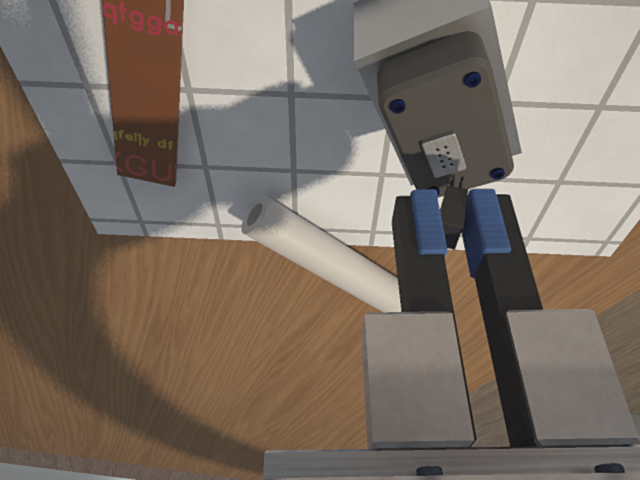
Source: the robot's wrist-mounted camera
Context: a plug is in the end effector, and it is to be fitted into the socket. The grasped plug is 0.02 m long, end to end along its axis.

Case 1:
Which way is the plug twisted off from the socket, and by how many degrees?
Clockwise, 24.7°
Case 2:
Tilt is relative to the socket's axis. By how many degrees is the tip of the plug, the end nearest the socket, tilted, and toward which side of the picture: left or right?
13.7° to the right
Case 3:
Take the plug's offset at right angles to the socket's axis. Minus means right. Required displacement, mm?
1.6 mm
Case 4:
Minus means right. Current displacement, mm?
-1.6 mm
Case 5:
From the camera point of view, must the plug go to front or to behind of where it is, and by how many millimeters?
To front, 2.8 mm
